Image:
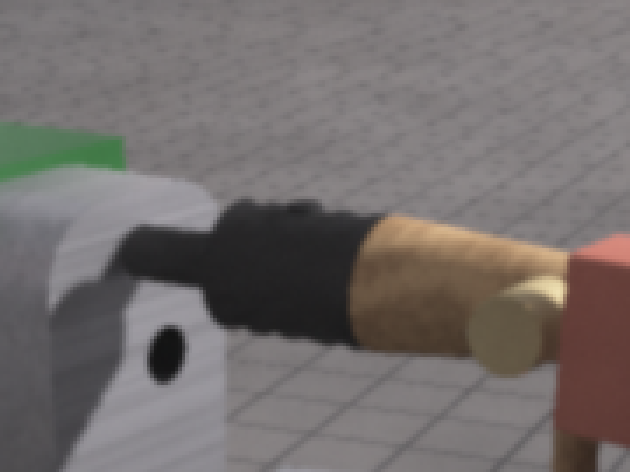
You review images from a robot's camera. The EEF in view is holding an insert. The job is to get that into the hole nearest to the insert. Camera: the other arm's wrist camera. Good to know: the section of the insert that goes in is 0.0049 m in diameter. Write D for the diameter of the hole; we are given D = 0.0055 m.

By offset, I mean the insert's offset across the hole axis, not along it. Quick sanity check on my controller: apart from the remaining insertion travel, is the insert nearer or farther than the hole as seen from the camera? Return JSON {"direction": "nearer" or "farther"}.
{"direction": "nearer"}

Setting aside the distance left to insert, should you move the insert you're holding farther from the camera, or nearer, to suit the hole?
Farther

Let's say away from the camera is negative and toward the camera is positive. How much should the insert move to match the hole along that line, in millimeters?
-7.0 mm

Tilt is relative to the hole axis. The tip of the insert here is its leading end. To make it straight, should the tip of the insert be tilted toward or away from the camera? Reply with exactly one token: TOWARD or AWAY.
AWAY

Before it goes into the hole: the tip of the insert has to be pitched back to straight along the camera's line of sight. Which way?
Away from the lens

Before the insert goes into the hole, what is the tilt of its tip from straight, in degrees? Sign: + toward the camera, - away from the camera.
+1.6°

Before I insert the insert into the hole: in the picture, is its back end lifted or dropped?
Lifted

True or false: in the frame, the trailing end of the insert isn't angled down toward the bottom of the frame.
True

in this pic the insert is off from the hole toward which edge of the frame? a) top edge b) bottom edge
a

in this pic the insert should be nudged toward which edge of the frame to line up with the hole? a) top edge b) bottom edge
b
